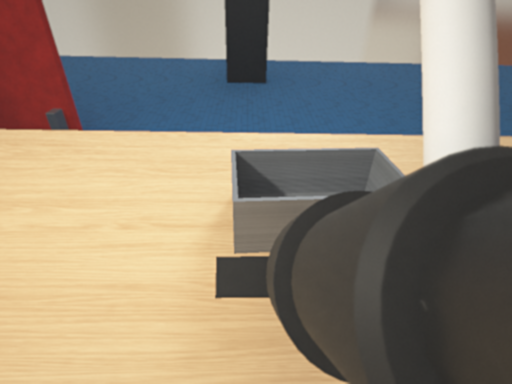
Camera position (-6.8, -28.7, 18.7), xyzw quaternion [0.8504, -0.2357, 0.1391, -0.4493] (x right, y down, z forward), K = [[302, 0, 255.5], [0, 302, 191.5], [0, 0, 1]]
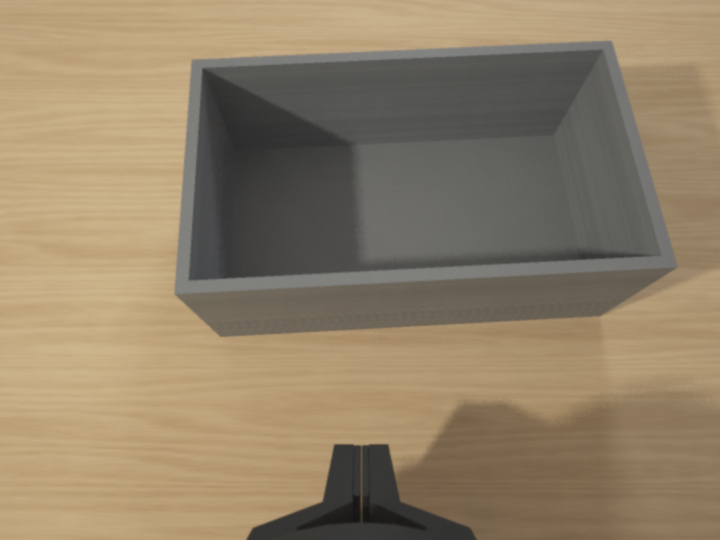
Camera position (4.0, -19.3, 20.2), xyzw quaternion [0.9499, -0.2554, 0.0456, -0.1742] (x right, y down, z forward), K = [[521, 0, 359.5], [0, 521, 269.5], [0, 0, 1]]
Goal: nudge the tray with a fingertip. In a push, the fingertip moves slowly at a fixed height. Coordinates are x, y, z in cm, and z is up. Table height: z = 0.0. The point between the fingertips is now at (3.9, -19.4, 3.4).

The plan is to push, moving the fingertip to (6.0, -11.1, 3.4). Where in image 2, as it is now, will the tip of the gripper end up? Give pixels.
(294, 223)

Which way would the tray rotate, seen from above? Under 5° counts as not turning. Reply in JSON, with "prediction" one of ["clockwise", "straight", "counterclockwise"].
{"prediction": "clockwise"}

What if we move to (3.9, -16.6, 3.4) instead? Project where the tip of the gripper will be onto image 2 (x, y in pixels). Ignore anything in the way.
(315, 389)
